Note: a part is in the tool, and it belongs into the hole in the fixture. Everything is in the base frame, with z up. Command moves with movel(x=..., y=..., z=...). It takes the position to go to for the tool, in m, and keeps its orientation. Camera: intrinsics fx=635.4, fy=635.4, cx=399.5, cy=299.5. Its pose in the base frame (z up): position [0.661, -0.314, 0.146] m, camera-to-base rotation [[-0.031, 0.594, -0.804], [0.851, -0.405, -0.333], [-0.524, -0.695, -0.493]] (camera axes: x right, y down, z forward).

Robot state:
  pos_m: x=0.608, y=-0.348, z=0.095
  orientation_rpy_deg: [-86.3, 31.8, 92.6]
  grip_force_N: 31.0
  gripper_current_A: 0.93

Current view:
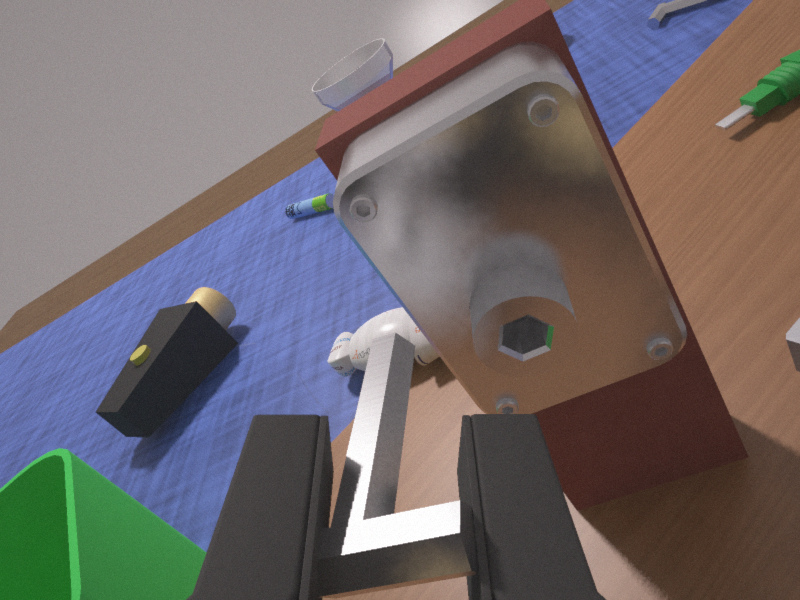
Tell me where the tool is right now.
x=0.608, y=-0.348, z=0.095
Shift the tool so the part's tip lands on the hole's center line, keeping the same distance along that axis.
movel(x=0.608, y=-0.331, z=0.083)
